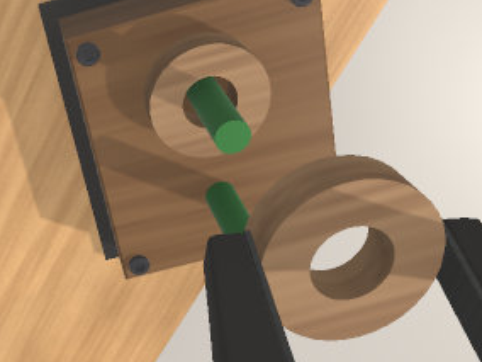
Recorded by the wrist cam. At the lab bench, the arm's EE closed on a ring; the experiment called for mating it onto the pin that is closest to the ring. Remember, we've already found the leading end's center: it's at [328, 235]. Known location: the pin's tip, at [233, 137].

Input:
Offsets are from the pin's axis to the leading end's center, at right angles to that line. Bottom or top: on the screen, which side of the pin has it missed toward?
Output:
top

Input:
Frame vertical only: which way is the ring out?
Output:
Toward the top

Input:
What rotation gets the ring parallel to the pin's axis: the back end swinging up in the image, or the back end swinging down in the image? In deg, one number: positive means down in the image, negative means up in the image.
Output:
1

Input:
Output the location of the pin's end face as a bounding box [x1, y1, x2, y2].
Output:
[214, 120, 251, 153]

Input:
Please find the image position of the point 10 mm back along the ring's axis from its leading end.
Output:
[350, 262]

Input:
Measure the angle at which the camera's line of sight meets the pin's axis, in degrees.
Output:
29°

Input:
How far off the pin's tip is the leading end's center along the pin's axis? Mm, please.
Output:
59.4 mm

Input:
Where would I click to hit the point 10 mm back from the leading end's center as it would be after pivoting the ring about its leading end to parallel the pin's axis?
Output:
[348, 263]

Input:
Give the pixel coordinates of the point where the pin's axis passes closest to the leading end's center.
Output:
[313, 259]

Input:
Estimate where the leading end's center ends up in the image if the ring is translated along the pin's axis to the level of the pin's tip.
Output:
[243, 117]
